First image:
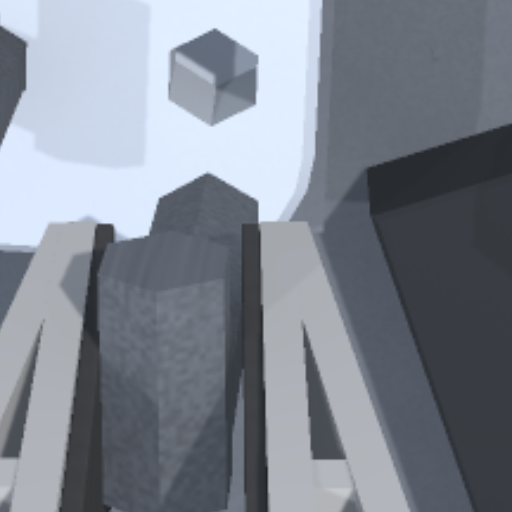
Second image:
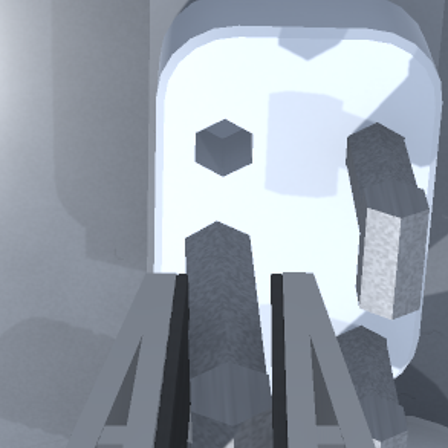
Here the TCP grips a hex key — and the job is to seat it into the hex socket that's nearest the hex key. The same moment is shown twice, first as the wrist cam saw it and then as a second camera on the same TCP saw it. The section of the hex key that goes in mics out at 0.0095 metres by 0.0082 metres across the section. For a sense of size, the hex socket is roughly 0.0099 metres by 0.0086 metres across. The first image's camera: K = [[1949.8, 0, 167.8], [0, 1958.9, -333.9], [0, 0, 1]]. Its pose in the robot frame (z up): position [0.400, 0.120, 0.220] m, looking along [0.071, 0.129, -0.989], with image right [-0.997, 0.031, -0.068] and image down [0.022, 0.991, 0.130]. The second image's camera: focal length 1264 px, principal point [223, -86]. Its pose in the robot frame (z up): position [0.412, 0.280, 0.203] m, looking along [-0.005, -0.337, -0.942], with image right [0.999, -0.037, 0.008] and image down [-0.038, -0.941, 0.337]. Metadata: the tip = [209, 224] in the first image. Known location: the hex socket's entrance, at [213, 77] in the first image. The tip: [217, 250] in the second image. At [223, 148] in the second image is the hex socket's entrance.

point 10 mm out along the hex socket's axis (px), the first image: [208, 114]
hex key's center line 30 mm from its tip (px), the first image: [170, 407]
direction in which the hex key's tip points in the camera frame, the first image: [0.11, -0.13, 0.99]
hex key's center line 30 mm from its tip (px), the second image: [230, 419]
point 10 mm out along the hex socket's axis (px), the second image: [224, 184]
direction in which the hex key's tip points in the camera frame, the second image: [-0.05, -0.34, 0.94]
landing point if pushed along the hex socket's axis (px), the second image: [216, 134]
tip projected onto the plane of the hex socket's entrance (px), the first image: [223, 100]

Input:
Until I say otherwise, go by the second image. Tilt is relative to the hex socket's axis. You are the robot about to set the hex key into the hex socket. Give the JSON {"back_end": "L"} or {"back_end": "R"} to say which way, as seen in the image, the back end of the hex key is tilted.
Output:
{"back_end": "R"}

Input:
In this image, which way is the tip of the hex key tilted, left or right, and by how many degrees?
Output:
Left, 2 degrees

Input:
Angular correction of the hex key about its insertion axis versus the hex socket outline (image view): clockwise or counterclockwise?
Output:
clockwise

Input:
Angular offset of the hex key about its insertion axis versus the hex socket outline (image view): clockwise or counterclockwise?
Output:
counterclockwise

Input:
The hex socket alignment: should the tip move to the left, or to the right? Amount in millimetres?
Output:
right, 1 mm

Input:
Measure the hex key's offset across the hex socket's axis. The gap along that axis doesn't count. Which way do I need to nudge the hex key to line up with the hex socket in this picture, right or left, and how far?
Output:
Right, 1 mm

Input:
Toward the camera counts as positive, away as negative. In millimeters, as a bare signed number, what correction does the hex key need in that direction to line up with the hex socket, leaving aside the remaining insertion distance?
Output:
-2
